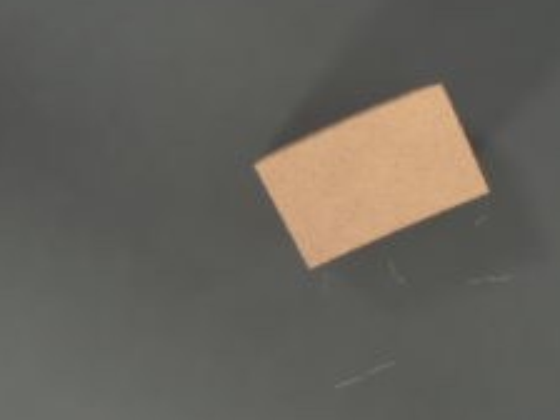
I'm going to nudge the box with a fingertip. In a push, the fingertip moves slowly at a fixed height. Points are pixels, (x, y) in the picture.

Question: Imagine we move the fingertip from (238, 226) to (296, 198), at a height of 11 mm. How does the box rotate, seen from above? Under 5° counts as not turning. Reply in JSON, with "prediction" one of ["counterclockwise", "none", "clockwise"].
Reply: {"prediction": "none"}

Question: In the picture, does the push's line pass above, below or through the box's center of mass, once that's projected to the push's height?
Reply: Through it

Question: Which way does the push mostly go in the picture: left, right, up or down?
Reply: right
